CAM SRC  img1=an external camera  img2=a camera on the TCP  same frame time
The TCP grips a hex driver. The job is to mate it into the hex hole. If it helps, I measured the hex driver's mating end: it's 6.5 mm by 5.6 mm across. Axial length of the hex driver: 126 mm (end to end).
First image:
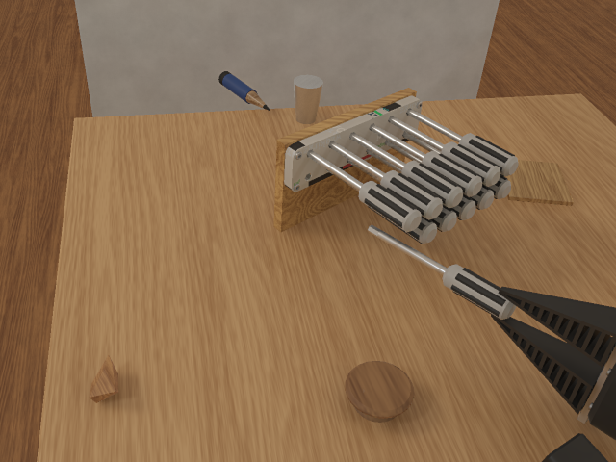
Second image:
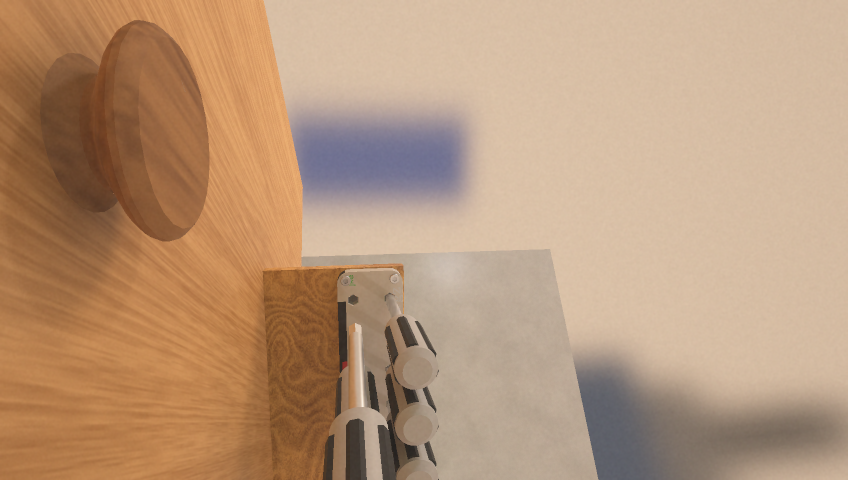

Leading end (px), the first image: (369, 228)
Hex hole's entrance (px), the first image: (308, 177)
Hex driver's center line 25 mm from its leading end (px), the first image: (395, 242)
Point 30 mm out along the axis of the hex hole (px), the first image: (332, 193)
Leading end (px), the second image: (355, 328)
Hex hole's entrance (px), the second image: (353, 300)
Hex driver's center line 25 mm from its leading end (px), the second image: (356, 354)
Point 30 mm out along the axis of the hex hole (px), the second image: (353, 313)
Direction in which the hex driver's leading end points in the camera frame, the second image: [-0.16, -0.24, 0.96]
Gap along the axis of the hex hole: 81.6 mm
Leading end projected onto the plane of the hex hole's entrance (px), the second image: (352, 289)
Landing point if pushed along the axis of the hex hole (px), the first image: (301, 180)
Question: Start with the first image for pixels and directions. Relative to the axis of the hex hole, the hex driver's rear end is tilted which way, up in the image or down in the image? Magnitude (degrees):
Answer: 5 degrees up
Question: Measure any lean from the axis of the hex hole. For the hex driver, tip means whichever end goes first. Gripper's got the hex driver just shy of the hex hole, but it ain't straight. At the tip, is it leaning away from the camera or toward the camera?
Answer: Toward
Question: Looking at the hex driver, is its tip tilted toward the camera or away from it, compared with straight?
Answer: toward
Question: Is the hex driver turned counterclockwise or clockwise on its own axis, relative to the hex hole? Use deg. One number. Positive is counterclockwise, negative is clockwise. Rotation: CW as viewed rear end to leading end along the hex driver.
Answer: 0
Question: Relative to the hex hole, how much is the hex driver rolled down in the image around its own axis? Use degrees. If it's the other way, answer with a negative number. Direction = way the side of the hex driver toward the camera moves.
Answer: 0
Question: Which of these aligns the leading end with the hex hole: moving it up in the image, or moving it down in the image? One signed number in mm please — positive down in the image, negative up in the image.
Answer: -5.3
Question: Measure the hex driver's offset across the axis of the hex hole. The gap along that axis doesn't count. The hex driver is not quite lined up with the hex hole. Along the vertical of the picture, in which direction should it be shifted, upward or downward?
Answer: Upward
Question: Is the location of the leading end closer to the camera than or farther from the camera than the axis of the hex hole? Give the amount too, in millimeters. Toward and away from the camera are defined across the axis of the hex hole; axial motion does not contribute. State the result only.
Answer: 5.2 mm closer
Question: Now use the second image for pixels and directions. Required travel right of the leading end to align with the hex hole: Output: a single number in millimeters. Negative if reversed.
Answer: 0.1
